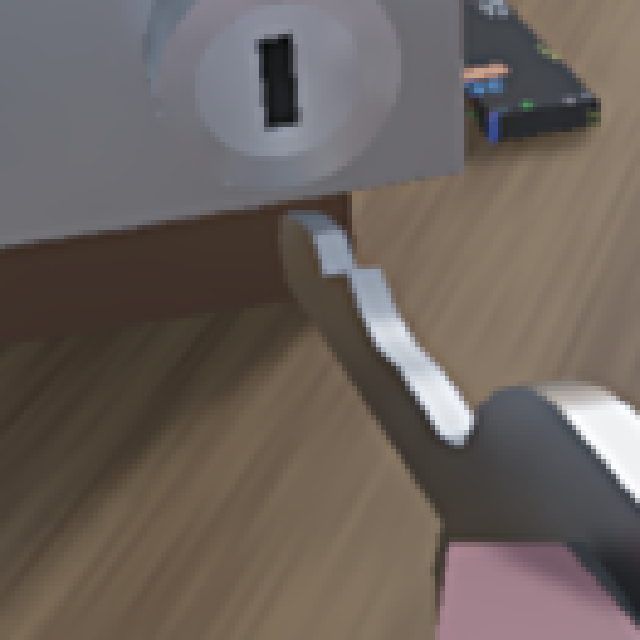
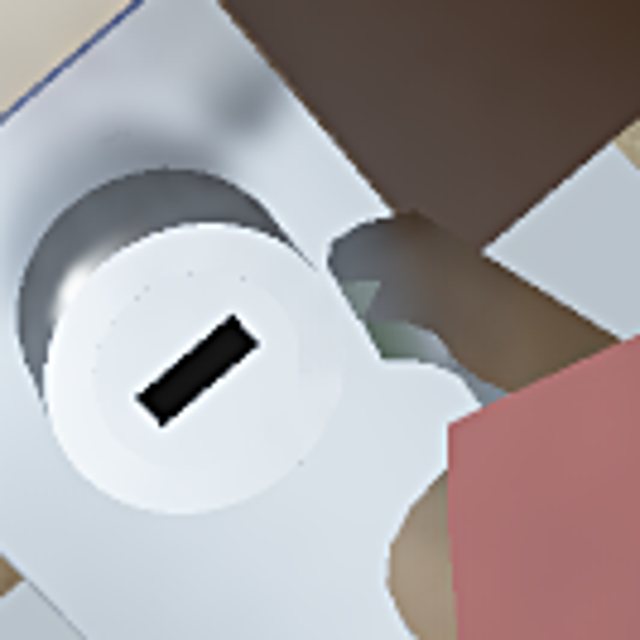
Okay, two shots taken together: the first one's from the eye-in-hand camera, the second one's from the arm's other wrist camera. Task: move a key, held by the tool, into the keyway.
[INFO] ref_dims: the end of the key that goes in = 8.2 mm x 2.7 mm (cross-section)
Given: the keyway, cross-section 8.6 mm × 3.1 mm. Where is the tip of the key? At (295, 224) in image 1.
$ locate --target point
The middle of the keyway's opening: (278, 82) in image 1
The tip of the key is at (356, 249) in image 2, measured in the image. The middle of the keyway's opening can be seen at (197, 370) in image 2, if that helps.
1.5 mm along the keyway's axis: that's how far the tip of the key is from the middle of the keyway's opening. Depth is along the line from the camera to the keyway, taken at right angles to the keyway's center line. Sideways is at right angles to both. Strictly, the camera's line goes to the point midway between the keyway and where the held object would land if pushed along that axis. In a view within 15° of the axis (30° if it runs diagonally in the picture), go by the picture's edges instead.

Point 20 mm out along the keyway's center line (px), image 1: (334, 193)
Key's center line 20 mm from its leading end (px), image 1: (392, 364)
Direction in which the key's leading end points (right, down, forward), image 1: [-0.20, -0.50, 0.84]
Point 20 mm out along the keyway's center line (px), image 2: (299, 540)
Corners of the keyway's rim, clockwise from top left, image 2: (134, 396), (232, 312), (260, 344), (162, 427)
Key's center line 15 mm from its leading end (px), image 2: (442, 314)
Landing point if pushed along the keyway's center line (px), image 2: (347, 239)
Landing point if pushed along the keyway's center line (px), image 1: (291, 216)
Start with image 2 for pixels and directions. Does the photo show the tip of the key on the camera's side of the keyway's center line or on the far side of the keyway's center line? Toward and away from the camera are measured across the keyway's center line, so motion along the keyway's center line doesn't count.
Camera's side
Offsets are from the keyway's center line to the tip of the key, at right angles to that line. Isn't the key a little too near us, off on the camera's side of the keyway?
Yes
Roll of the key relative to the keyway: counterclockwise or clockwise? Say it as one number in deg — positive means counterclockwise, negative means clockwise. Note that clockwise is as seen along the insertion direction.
-11
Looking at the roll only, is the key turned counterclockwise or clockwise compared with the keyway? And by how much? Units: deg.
11° clockwise
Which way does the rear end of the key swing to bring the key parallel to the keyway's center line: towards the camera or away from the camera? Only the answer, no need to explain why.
Away
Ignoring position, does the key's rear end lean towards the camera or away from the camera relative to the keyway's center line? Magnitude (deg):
9° towards
